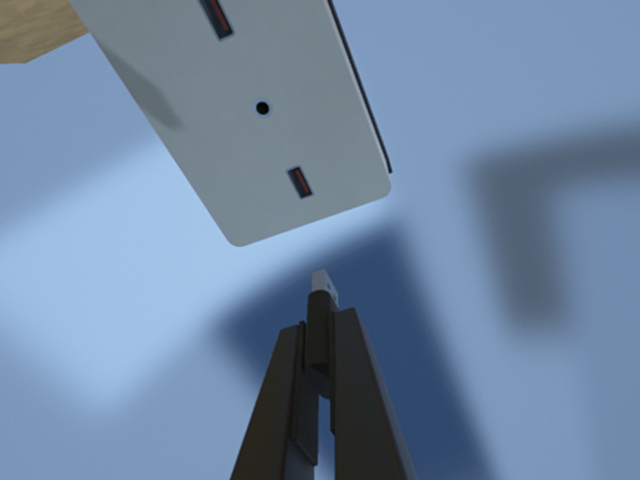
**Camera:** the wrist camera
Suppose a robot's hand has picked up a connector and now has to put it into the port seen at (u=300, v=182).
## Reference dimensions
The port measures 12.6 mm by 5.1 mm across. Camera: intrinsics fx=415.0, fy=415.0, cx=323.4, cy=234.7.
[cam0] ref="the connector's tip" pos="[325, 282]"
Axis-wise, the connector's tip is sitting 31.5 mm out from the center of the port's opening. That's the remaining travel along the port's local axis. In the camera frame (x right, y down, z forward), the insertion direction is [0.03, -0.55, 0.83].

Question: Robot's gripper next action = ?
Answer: Move the connector 12.5 mm left and 20.8 mm closer to the camera. Then slide it straight in.
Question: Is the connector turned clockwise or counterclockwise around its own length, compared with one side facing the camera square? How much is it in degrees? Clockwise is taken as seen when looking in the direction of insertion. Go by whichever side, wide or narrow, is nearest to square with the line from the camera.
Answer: counterclockwise, 23 deg
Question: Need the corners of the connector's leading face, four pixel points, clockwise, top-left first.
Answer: [312, 272], [324, 267], [338, 293], [326, 297]
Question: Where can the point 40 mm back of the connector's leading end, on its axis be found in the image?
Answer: [325, 381]
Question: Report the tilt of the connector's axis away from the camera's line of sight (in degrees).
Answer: 39 deg
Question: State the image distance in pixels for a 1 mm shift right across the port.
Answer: 2.7
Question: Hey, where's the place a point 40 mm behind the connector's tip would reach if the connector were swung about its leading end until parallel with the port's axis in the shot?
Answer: [320, 382]
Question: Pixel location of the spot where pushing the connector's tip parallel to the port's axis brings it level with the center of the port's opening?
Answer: [327, 232]
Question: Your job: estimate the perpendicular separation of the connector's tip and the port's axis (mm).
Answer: 24.3 mm
